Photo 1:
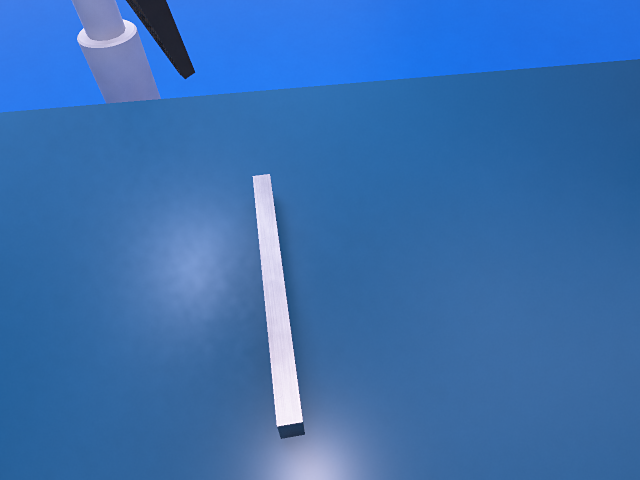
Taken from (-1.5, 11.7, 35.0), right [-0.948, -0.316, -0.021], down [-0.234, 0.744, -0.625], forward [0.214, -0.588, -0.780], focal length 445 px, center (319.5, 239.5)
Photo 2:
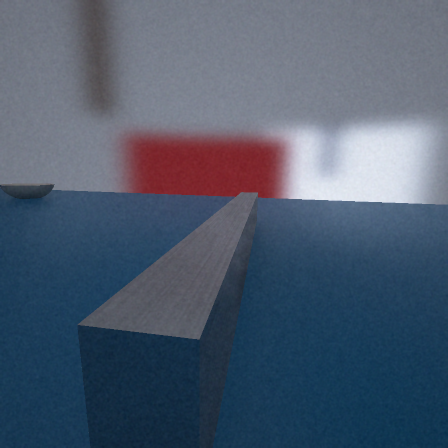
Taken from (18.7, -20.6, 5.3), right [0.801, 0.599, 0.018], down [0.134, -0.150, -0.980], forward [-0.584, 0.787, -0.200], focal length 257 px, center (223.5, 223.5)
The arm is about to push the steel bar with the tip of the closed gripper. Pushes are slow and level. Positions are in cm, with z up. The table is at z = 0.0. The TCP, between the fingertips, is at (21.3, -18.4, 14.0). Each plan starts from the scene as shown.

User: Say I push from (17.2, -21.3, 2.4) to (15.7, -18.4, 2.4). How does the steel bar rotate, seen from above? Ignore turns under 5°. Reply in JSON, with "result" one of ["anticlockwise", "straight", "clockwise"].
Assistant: {"result": "straight"}

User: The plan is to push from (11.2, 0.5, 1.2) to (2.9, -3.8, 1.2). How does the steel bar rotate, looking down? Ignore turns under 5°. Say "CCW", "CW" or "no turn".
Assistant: CCW

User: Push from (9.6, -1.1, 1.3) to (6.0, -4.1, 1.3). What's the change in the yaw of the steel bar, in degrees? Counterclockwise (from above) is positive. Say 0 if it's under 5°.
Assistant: 15

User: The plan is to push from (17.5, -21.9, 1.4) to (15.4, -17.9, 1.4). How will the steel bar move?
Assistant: It slides along with almost no turn.

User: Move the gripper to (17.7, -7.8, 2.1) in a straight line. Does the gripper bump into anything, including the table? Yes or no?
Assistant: No

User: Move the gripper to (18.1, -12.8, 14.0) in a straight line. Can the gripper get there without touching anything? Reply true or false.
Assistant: true

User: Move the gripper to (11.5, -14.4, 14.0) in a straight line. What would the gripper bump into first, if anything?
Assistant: Nothing
